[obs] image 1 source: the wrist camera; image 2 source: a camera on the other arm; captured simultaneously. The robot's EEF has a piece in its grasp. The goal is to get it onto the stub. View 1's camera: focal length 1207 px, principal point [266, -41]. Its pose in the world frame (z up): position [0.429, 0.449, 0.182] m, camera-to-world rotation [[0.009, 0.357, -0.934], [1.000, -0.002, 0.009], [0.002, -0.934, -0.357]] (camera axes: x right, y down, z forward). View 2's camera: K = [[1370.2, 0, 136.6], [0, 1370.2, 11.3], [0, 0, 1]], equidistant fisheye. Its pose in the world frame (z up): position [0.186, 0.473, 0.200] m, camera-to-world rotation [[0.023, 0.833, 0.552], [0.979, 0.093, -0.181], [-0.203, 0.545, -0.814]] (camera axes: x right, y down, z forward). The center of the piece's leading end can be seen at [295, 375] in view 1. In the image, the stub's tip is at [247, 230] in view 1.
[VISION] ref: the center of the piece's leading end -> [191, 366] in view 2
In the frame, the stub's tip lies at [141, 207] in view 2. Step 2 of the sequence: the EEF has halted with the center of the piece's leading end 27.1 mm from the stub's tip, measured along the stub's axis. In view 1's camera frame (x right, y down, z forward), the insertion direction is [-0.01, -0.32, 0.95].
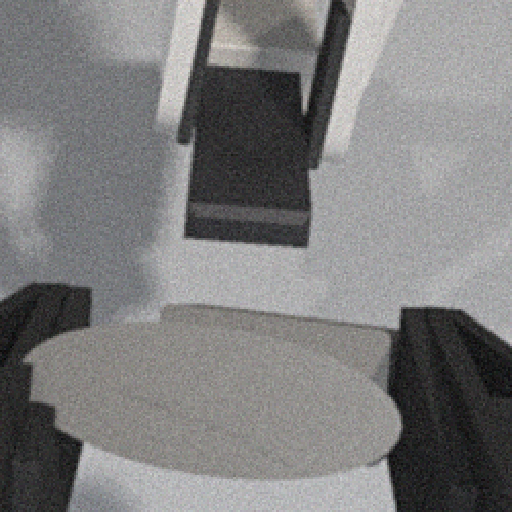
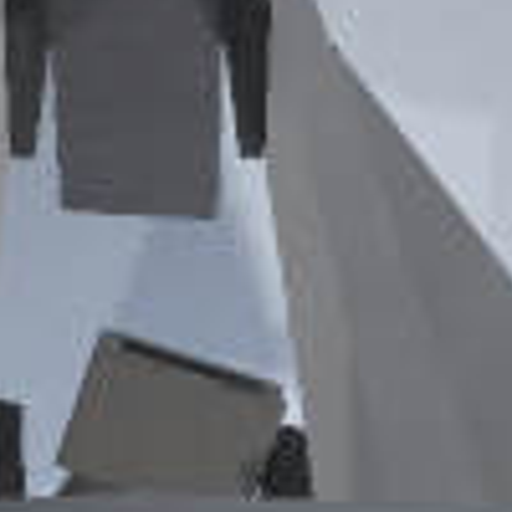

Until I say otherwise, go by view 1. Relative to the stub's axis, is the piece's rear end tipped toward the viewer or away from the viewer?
Toward

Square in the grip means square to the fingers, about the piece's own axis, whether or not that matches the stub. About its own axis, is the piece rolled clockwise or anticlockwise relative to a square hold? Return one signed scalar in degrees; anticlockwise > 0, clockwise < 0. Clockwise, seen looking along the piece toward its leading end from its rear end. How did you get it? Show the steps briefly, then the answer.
Across its leading end, its midline runs from [288, 435] to [301, 316]
Square in the fingers, that would run from [291, 435] to [298, 316]
So it's rolled about 3° clockwise
Answer: -3

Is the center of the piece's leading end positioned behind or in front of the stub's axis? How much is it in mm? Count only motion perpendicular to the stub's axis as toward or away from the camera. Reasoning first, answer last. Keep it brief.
View 1: leading end at [295, 375], stub at [247, 230]
View 2: leading end at [191, 366], stub at [141, 207]
Let g be the gap along the axis, d the offset away from view 1's camera, and s the offset to the right in view 1
s ≈ 5.5 mm
In view 1 it looks 16.2 mm out along the axis: 0.52 g + 0.85 d - 0.03 s = 16.2
In view 2 it looks 20.1 mm out along the axis: 0.77 g - 0.62 d + 0.15 s = 20.1
Solving: g = 27.2 mm, d = 2.6 mm
Answer: Behind, 2.6 mm

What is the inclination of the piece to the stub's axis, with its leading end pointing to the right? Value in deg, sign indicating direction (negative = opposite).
12

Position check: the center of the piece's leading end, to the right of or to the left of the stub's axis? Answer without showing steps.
Right

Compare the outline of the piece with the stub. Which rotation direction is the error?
Counterclockwise

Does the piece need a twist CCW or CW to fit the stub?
It needs a 3° twist CW.
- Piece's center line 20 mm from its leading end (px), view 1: [258, 384]
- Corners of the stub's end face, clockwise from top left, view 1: [195, 216], [302, 225], [299, 244], [193, 235]
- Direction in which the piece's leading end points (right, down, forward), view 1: [0.20, 0.28, 0.94]
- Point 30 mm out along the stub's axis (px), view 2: [144, 390]
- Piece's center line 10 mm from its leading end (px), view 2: [166, 438]
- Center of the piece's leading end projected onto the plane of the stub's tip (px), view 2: [194, 199]
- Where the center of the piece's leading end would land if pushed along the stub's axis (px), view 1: [288, 246]

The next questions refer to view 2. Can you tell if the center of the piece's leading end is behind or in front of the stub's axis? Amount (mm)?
Behind, 1.4 mm

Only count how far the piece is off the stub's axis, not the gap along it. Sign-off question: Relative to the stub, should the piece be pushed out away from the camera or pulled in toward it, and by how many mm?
In toward the camera, 1.4 mm
